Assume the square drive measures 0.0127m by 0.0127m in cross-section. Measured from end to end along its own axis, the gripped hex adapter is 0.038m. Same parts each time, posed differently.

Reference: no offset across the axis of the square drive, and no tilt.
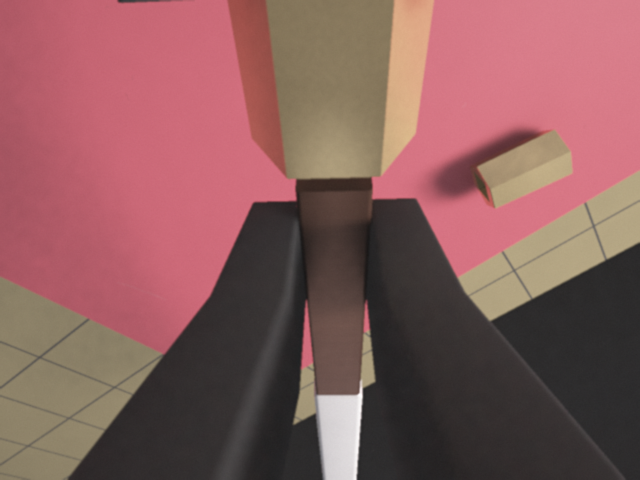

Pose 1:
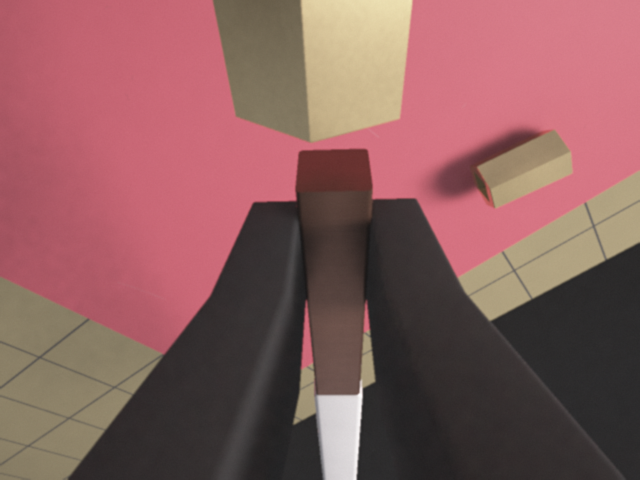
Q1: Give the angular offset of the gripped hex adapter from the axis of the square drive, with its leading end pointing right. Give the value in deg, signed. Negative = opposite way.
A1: 0

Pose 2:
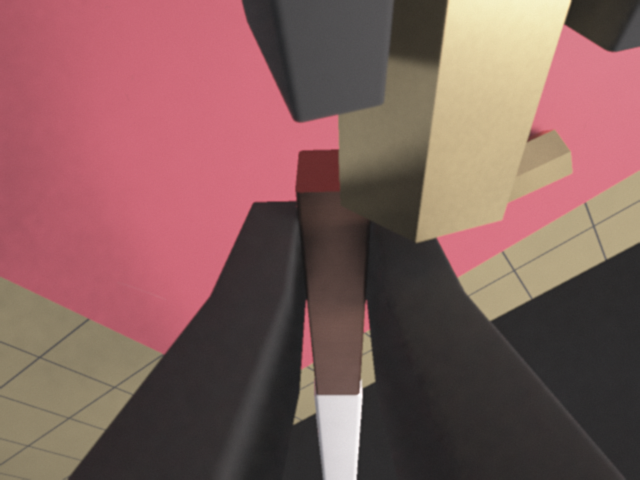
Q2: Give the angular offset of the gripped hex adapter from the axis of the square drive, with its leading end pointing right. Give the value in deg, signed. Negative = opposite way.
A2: 1

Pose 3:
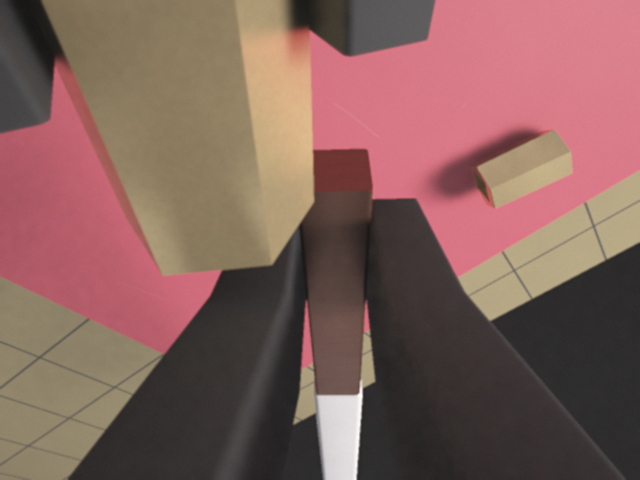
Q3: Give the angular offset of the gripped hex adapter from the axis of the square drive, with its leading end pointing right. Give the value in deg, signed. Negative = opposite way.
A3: -2

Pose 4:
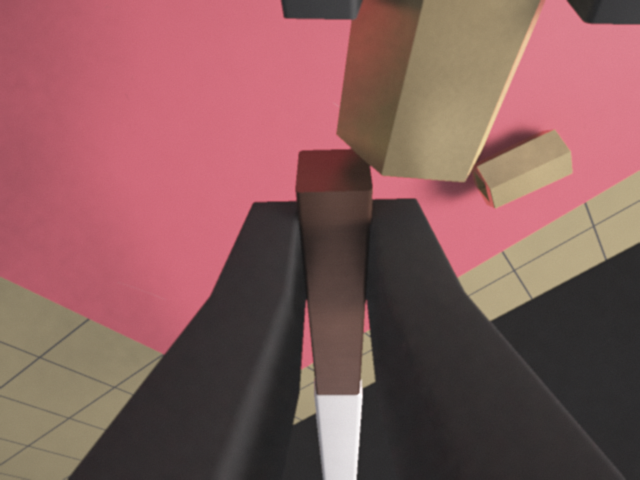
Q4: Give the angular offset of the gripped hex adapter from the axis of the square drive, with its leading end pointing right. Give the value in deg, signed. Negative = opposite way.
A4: -8
